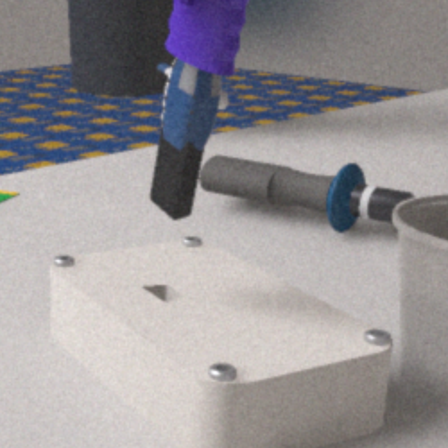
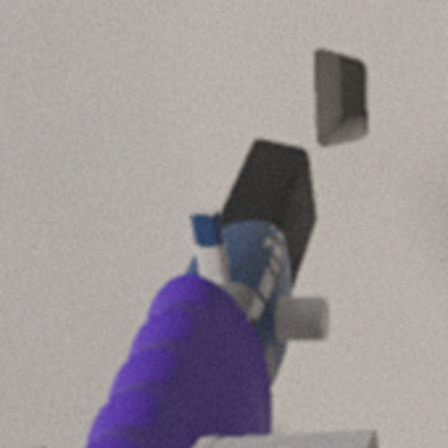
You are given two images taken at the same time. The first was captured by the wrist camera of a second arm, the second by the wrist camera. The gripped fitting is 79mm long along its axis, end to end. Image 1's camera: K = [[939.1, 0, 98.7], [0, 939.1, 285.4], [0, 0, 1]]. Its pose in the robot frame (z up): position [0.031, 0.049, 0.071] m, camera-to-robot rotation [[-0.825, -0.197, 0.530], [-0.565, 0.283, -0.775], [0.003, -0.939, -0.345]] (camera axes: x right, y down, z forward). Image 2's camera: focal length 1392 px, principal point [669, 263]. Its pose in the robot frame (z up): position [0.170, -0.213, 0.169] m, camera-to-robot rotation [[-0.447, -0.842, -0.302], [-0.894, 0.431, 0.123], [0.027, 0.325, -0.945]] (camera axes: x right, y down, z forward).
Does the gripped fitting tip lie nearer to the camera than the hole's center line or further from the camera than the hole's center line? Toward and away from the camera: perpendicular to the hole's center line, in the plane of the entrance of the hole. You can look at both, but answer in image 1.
nearer
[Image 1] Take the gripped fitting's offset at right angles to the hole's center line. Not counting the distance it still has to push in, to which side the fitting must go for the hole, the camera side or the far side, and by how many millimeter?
To the far side, 5 mm.
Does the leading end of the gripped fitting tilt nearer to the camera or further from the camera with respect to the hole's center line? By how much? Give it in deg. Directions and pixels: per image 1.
10 degrees further
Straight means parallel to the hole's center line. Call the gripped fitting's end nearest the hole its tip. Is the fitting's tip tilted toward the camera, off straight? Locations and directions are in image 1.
No.
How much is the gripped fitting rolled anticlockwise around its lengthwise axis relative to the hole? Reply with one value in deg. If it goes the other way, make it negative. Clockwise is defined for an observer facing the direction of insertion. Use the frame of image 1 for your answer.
+2
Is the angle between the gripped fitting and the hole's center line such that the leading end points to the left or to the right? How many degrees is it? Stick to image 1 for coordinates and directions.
8 degrees left
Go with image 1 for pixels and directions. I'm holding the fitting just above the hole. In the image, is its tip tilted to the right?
No
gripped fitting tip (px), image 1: [171, 208]
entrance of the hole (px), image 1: [164, 292]
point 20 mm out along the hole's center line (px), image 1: [166, 222]
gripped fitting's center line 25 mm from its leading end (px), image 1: [188, 117]
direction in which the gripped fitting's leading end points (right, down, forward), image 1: [-0.13, 0.85, 0.51]
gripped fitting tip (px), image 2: [287, 184]
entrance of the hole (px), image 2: [341, 99]
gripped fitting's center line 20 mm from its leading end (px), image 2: [252, 272]
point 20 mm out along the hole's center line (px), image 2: [309, 133]
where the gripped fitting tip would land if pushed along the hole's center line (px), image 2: [329, 134]
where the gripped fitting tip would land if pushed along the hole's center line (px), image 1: [168, 299]
